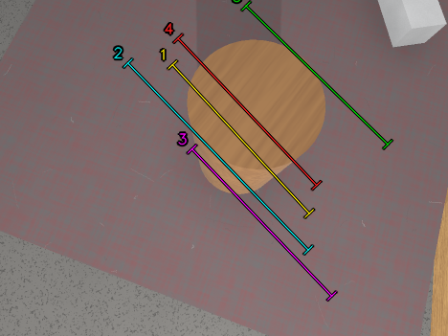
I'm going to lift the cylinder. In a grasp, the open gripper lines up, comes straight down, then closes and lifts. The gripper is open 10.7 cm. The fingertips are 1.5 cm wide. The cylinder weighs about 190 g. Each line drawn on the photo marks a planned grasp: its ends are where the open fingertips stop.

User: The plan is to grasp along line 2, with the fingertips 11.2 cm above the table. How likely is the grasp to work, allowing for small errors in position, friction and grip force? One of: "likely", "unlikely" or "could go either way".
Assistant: unlikely
